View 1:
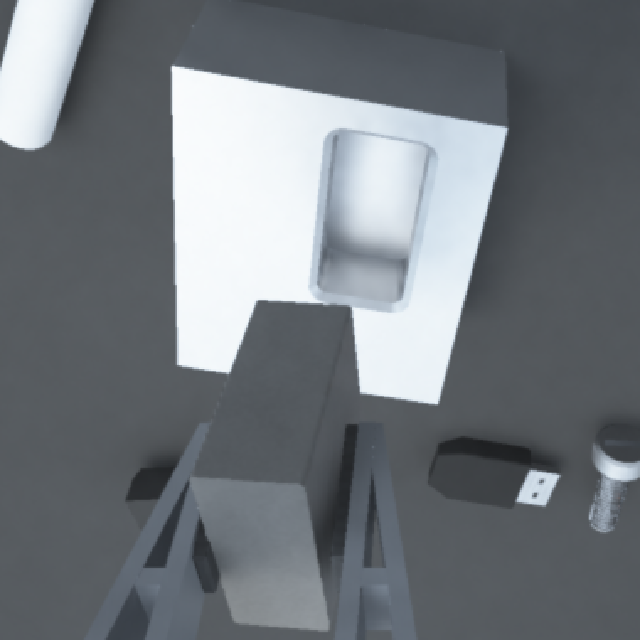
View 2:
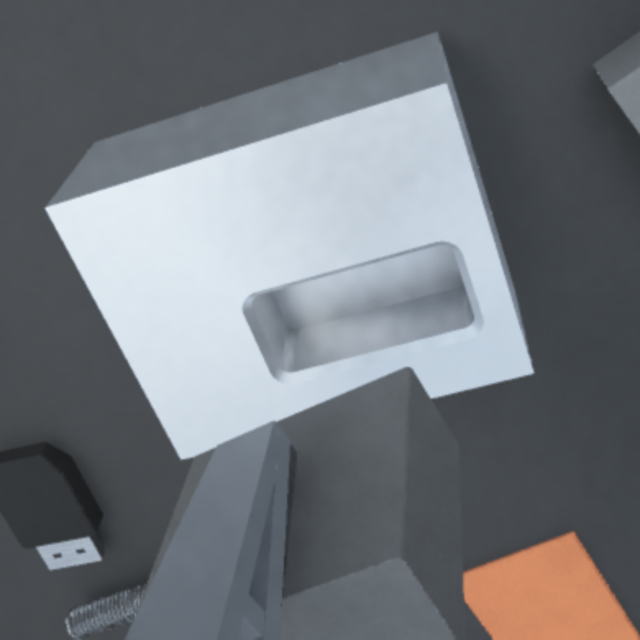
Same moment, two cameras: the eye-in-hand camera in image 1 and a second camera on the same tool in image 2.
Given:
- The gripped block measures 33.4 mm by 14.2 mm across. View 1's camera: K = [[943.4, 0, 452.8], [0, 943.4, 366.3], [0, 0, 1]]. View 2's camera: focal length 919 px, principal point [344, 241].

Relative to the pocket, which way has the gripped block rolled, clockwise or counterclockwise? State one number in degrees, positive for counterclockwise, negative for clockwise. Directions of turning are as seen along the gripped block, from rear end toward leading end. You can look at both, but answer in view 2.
10.6
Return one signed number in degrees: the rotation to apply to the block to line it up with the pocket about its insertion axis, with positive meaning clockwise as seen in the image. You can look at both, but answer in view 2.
10.6
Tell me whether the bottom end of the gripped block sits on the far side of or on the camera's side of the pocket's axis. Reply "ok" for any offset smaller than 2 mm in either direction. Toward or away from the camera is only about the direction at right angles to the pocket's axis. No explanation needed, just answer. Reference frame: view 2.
Camera's side
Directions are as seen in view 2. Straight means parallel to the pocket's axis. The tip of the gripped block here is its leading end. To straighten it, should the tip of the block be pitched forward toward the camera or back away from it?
The tip should be pitched forward toward the camera.
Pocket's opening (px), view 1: [369, 228]
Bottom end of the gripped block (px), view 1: [315, 383]
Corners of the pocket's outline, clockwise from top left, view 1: [333, 133], [431, 151], [401, 309], [314, 295]
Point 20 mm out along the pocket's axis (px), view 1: [358, 296]
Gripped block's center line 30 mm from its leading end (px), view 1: [271, 542]
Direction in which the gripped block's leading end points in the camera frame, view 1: [0.09, -0.70, 0.71]
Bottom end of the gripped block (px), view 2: [323, 452]
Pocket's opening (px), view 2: [362, 316]
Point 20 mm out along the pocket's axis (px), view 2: [359, 386]
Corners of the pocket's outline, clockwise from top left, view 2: [246, 302], [450, 246], [478, 329], [281, 380]
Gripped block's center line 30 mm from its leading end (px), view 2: [292, 633]
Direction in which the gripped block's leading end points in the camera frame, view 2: [0.09, -0.42, 0.90]
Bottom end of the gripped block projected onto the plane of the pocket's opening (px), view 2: [338, 298]
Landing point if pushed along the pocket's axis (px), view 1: [343, 236]
